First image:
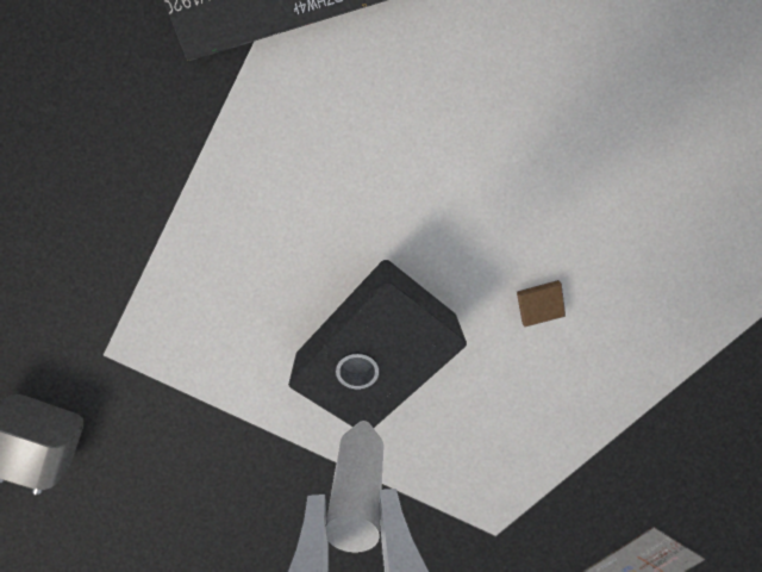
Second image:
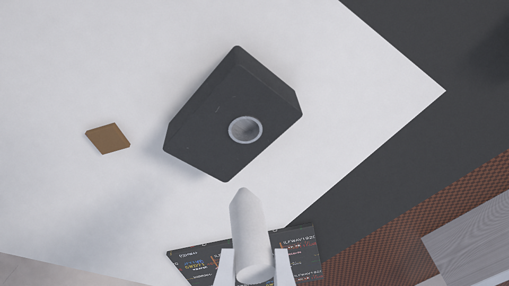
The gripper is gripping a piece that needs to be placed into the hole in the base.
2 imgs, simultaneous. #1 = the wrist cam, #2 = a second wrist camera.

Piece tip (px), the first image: [364, 425]
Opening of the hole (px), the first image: [357, 371]
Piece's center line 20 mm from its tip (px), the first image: [358, 473]
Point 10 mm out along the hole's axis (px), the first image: [357, 387]
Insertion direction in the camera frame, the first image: [-0.01, -0.44, 0.90]
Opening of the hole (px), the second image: [245, 130]
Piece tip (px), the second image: [243, 190]
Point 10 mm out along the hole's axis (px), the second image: [246, 142]
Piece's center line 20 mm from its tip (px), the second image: [249, 228]
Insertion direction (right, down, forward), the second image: [-0.07, -0.64, 0.77]
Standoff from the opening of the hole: 37 mm
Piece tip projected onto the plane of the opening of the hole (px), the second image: [240, 138]
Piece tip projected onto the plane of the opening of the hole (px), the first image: [364, 360]
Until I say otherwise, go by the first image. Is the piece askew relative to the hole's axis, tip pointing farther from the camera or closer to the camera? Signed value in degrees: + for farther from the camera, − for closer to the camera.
1
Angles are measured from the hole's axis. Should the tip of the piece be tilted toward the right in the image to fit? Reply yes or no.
no
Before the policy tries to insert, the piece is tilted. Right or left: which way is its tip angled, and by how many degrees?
Right, 5 degrees
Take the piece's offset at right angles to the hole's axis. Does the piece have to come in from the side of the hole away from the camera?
No
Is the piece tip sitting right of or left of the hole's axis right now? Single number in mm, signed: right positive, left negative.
3
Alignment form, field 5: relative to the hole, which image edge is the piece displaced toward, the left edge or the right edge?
Right edge
